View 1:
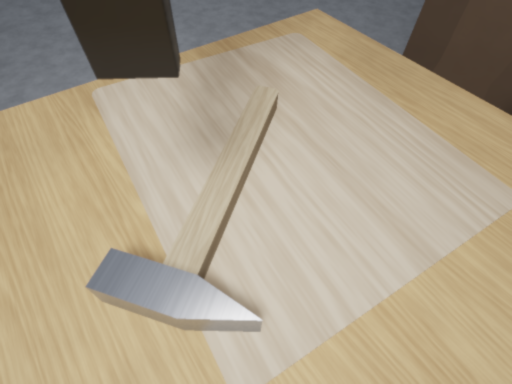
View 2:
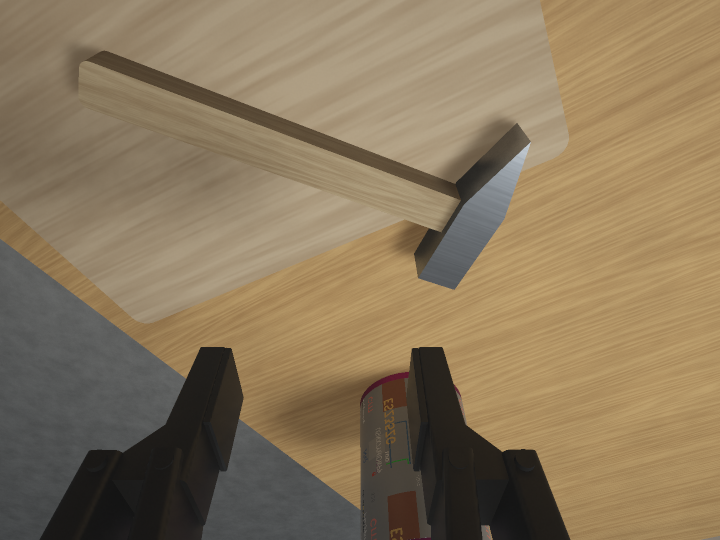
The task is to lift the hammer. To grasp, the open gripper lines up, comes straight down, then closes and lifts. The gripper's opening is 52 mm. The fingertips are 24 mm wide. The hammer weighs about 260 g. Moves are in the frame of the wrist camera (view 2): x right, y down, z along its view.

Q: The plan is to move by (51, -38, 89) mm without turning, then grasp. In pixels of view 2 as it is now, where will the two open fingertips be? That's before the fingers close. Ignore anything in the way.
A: (388, 256) and (492, 256)

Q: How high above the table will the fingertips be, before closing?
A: 18 mm

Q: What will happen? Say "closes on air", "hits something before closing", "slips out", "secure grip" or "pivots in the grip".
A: secure grip

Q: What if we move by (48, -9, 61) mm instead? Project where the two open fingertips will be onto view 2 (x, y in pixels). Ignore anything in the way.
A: (384, 320) and (502, 320)

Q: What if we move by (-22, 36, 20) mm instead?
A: (191, 464) and (340, 464)
